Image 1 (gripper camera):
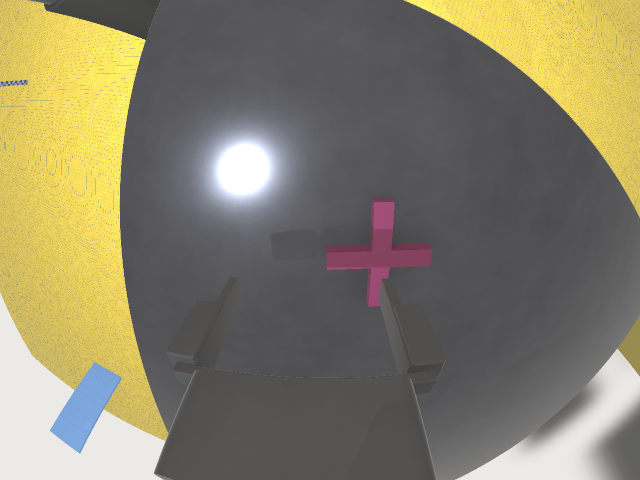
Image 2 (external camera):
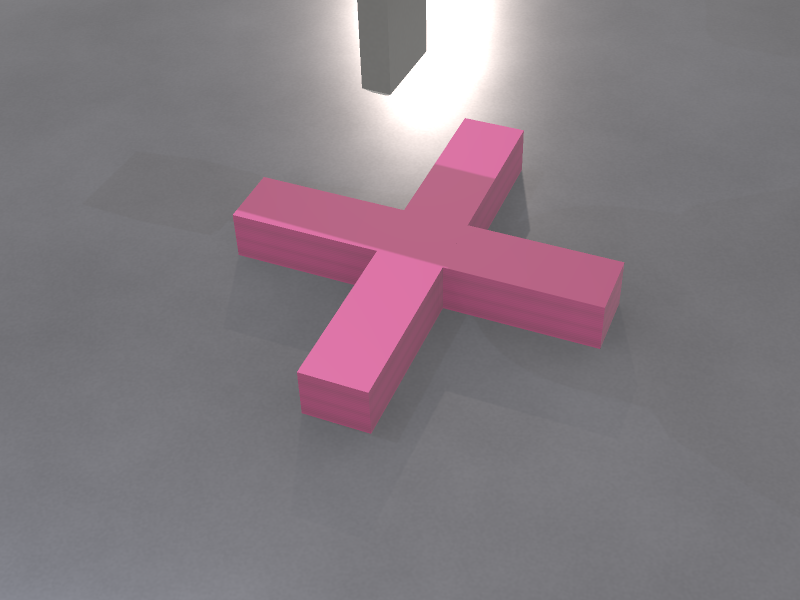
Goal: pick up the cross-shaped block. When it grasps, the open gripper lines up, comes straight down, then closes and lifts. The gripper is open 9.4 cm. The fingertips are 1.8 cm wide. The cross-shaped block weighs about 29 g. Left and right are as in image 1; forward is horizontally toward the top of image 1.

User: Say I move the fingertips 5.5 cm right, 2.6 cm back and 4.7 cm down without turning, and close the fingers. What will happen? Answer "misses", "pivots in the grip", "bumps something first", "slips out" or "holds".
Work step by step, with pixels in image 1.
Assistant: Open fingertips: (322, 282) and (425, 280)
Their height above the table: 0.6 cm
Way in: clear.
The fingers overlap it by 0.6 cm from their tips.
Width at the pads: 1.5 cm
Once gripped, the pads press on it head-on.
Weight: about 29 g
Center of mass: (379, 256), 2.6 cm horizontally from the middle of where it's gripped
The pads can hold that.
Answer: holds

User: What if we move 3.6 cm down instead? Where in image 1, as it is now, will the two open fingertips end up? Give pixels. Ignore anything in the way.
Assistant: (253, 261) and (371, 261)

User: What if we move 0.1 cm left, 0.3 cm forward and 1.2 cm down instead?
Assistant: (244, 274) and (376, 275)

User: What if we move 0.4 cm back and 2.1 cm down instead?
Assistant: (249, 275) and (374, 276)

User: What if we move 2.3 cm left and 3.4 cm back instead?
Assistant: (221, 321) and (343, 326)
